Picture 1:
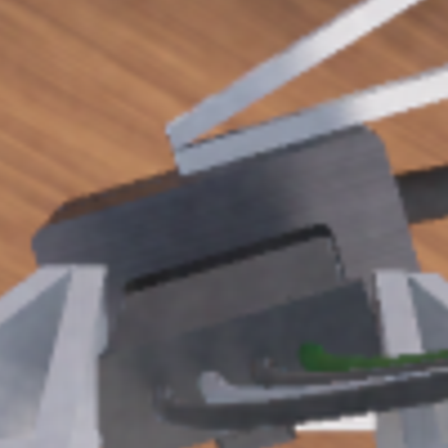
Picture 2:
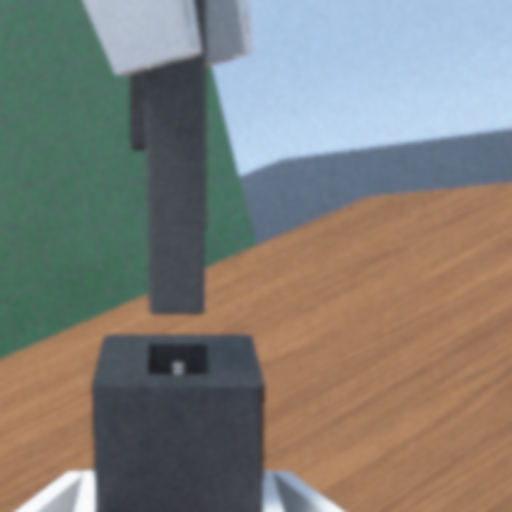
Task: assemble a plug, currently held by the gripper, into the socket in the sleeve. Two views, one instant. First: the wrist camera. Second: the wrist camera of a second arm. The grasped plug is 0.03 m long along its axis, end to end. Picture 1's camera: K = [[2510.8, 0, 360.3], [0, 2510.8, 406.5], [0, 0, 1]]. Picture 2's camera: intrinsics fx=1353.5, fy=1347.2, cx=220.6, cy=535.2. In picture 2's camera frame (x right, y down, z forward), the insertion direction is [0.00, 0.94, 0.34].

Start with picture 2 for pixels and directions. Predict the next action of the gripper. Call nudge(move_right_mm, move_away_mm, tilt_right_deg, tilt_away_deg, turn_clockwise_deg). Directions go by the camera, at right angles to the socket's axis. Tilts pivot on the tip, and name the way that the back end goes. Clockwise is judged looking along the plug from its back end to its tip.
nudge(0.1, 0.0, 0, 0, 0)
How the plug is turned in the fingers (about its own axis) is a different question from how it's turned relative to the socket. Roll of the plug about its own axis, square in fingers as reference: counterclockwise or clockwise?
counterclockwise
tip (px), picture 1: [237, 304]
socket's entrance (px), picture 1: [237, 293]
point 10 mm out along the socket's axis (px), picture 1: [237, 312]
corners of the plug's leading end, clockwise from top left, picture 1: [122, 295], [329, 234], [352, 313], [146, 374]
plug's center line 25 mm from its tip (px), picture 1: [236, 362]
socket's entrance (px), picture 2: [178, 358]
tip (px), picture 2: [176, 302]
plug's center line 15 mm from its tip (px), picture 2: [175, 131]
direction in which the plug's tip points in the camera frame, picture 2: [0.00, 0.94, 0.34]
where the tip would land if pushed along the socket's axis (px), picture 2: [177, 358]
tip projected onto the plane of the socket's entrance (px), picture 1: [237, 294]
